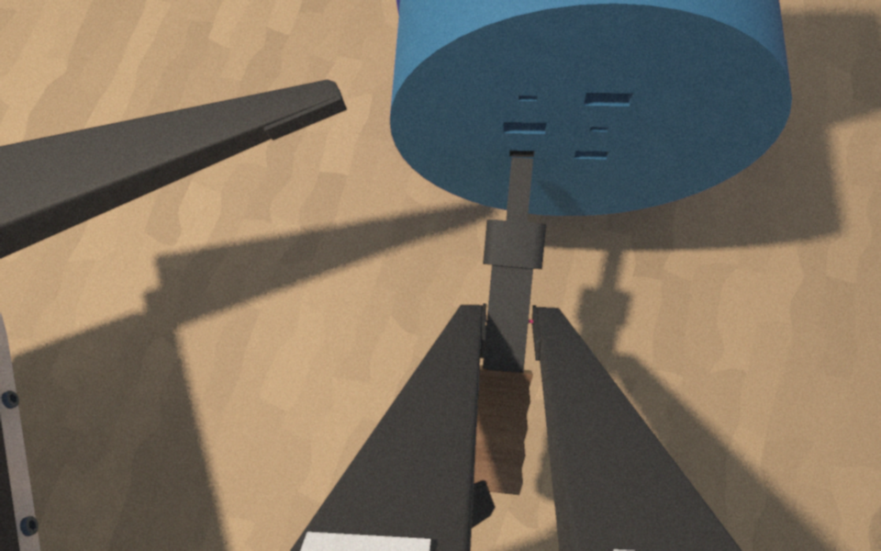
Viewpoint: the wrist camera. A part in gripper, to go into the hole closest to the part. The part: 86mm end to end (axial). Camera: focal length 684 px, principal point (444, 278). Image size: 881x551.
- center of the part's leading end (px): (522, 158)
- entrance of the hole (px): (521, 153)
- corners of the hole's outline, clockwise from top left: (510, 150), (533, 151), (533, 156), (509, 156)
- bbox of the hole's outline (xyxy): [509, 150, 533, 156]
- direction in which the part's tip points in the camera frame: [0.09, -1.00, -0.01]
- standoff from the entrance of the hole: 3 mm
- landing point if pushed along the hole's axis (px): (522, 149)
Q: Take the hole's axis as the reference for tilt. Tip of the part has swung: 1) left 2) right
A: 2
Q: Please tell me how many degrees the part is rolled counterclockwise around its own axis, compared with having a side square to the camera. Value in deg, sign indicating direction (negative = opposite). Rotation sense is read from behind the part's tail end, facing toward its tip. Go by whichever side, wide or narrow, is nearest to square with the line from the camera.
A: -1.2
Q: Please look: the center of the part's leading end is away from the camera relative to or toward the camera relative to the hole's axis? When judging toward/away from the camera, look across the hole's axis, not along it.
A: toward
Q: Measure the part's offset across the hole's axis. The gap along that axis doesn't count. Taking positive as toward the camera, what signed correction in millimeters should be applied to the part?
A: -2 mm
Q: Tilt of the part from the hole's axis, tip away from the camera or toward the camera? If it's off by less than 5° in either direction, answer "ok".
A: toward
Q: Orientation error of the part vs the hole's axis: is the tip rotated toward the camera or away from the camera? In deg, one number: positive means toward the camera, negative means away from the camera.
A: +19.0
